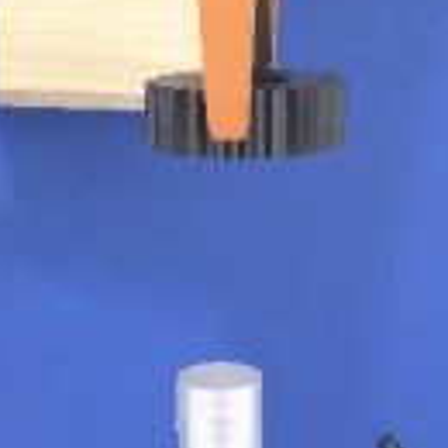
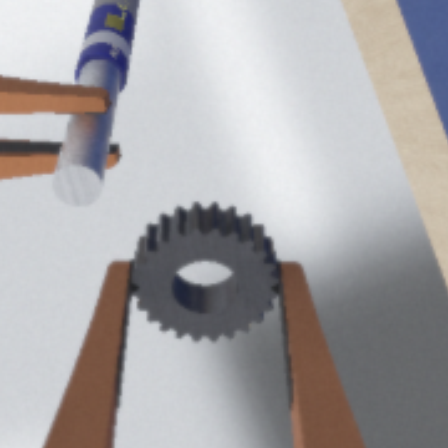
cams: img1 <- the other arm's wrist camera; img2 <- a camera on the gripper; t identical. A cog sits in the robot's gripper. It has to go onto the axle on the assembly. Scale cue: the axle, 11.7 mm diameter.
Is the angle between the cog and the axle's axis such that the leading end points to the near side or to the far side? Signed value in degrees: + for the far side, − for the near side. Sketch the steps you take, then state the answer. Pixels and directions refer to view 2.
If it were straight, the cog would be seen about 38° from end-on
It's seen about 38° from end-on
Its back end leans 38 - 38 = 0°
Answer: 0
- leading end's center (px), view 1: (245, 142)
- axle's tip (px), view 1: (219, 376)
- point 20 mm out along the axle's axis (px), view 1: (217, 231)
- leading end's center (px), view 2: (205, 259)
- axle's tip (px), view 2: (77, 186)
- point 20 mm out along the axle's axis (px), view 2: (66, 237)
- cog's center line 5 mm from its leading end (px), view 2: (205, 274)
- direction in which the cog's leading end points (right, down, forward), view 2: [0.01, -0.57, 0.82]
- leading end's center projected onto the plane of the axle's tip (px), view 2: (205, 189)
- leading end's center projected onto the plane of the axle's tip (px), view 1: (246, 313)
